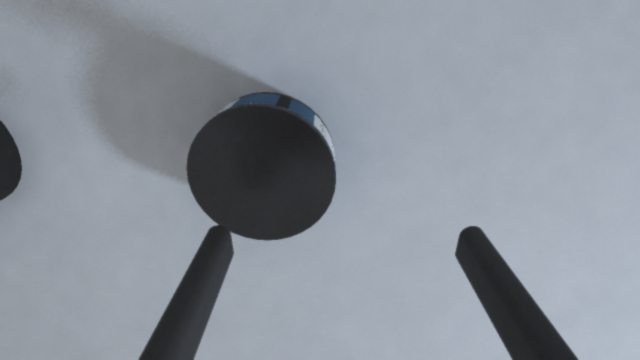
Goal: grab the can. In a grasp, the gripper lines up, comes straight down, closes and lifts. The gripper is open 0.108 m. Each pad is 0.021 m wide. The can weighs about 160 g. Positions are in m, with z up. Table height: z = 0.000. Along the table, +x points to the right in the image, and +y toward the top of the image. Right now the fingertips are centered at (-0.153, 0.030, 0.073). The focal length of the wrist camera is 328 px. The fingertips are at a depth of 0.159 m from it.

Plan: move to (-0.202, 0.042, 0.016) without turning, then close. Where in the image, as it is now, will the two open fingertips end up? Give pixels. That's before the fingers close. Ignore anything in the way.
(176, 170) and (348, 170)

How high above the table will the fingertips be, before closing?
0.016 m

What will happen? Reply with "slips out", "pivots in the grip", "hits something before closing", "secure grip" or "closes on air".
secure grip

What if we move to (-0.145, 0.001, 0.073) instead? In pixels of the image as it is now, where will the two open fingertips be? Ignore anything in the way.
(255, 287) and (461, 288)

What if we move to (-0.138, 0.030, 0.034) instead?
(274, 201) and (458, 202)

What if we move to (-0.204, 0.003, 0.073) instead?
(143, 282) and (349, 283)

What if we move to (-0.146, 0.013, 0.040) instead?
(262, 232) and (443, 232)

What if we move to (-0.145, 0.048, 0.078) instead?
(243, 217) and (485, 217)

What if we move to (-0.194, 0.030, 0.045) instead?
(173, 211) and (365, 211)

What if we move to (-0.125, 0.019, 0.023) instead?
(298, 207) and (468, 208)

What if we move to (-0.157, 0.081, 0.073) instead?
(210, 141) and (470, 141)
